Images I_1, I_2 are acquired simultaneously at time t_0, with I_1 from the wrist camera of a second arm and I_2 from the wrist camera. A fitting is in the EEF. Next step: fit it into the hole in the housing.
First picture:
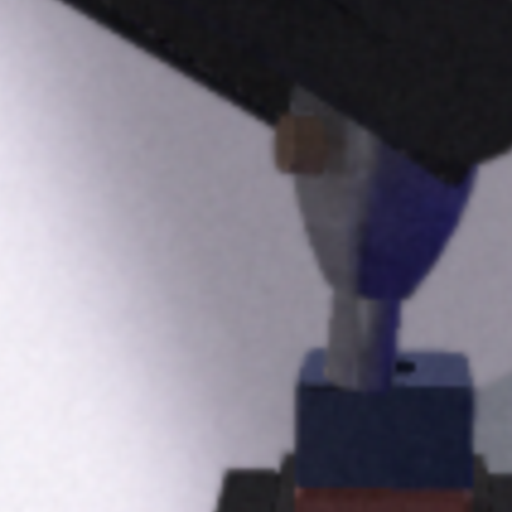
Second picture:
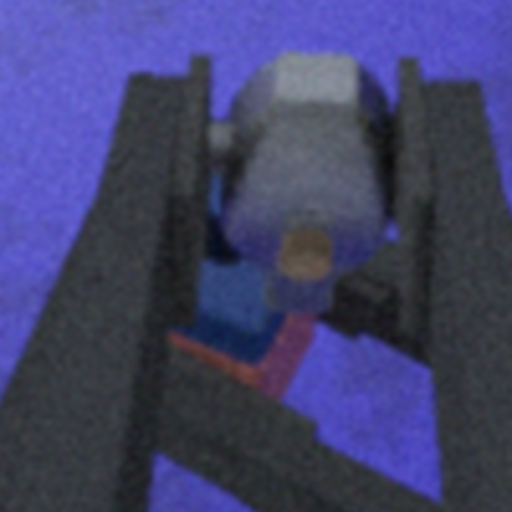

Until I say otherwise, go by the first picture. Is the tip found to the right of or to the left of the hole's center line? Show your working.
Tip at (358, 384), hole at (385, 366)
Gap along the axis ≈ 0.3 mm
Pushed straight in, it lands at (358, 389)
Its miss has a component of 27.4 px left
Scale that way ≈ 14.18 px/mm
Offset = 27.4 / 14.18 = 1.9 mm
Answer: left
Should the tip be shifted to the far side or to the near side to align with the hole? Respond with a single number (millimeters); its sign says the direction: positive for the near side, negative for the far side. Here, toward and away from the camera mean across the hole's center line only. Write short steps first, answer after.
The first picture: tip at (358, 384), hole at (385, 366)
The second picture: tip at (297, 294), hole at (215, 238)
Let g be the gap along the axis, d the offset away from the first picture's camera, and s the offset to the right in the first picture
s ≈ -1.9 mm
In the first picture it looks -1.2 mm out along the axis: 0.98 g + 0.18 d = -1.2
In the second picture it looks 6.5 mm across the axis (right is positive): -0.87 d + 0.49 s = 6.5
Solving: g = 0.3 mm, d = -8.5 mm
Answer: -8.5
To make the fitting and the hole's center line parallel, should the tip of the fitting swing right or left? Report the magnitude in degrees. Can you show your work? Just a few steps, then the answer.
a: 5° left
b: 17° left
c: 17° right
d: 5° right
Tip at (358, 384)
10 mm back along its center line: (373, 237)
If it were straight, that would be at (360, 236)
The difference has a component of 13.1 px right
At about 15.01 px/mm, that's 13.1 / 15.01 = 0.9 mm
Its back end leans asin(0.9 / 10) = 5° that way, so its tip points left
Answer: d
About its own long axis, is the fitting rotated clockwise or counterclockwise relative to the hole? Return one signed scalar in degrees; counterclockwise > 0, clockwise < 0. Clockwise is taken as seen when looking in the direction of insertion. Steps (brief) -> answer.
Across its tip, its midline runs from (332, 383) to (383, 384)
Matched to the hole, that would run from (330, 381) to (385, 387)
So it's rolled about 25° counterclockwise
Answer: +25
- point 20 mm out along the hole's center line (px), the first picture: (391, 85)
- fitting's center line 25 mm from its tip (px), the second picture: (313, 113)
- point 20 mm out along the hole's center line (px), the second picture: (208, 111)
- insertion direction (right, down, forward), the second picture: [-0.04, 0.54, 0.84]
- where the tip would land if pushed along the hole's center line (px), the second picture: (297, 296)
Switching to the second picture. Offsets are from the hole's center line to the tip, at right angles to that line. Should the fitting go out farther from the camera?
Yes
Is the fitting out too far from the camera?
No
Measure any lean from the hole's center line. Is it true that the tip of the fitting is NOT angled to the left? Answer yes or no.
no
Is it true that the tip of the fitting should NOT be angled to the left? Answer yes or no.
yes
